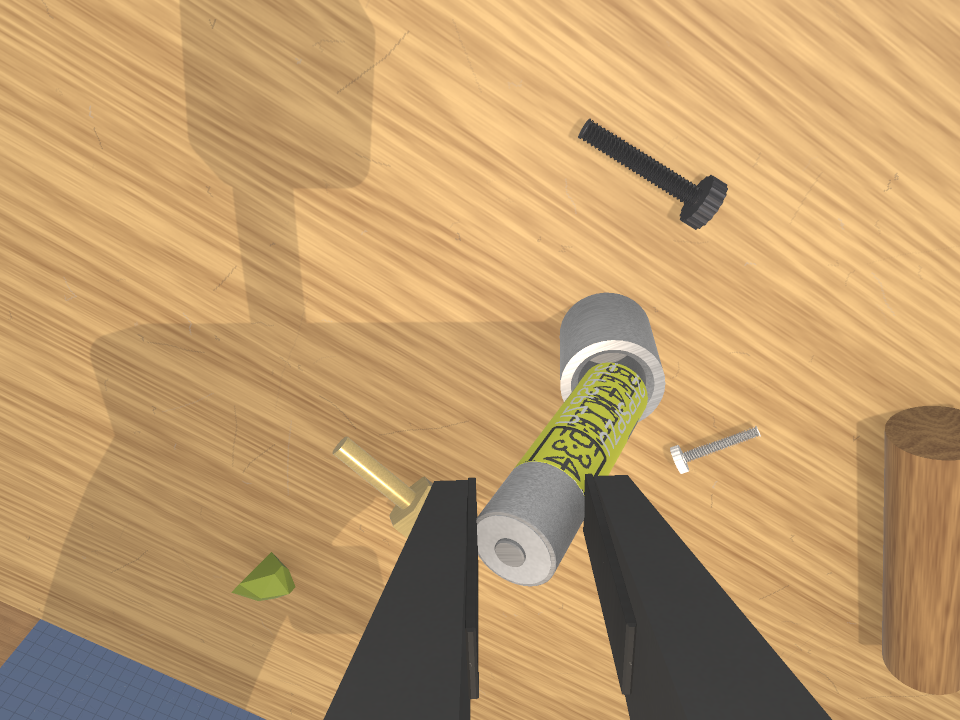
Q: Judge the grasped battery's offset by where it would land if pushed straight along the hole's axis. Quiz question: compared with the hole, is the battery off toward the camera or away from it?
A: Toward it

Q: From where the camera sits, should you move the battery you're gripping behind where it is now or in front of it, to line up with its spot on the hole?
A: Behind

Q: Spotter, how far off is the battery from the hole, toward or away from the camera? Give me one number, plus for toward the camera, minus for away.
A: +1.9 mm

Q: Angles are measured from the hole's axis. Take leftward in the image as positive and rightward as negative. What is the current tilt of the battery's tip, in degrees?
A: -21°
